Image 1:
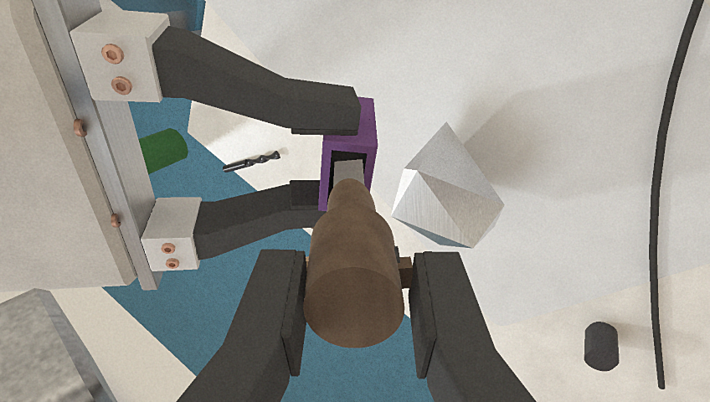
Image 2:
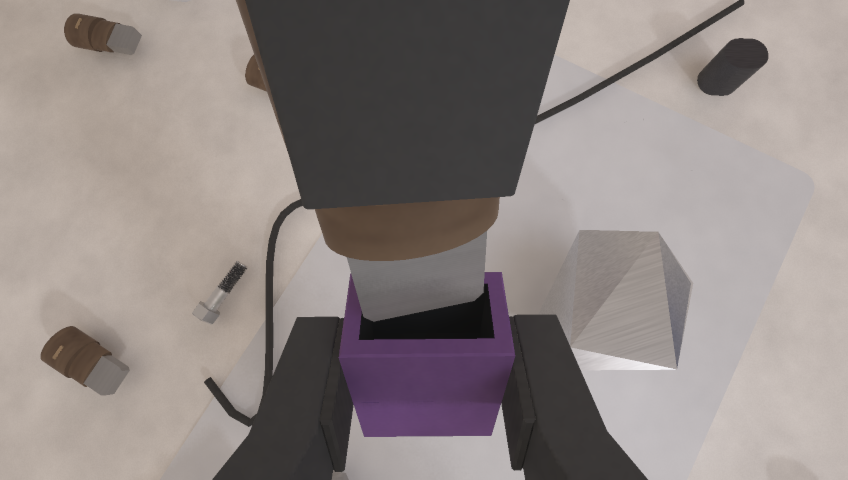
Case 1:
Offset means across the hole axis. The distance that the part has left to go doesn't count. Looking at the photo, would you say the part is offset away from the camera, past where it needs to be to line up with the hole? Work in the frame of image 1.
No
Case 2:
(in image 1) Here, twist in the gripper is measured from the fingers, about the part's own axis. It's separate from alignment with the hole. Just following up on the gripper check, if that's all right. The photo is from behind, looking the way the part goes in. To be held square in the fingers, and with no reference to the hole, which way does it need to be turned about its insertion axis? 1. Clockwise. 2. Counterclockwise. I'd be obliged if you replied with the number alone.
1
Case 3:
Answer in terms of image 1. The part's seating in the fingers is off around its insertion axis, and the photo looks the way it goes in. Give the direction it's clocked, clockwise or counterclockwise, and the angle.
counterclockwise, 5°
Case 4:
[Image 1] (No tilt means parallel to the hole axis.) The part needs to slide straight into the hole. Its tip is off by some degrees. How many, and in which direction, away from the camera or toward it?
3 degrees, away from the camera.
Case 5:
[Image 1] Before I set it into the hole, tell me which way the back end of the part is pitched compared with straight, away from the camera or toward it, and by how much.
Toward the camera by 3°
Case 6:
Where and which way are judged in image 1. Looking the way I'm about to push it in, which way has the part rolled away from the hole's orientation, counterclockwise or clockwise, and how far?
Counterclockwise, 11°.
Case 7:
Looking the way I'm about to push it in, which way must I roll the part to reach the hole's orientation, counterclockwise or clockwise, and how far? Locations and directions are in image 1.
Clockwise, 11°.
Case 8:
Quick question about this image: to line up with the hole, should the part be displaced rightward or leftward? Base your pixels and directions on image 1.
It should be displaced leftward.
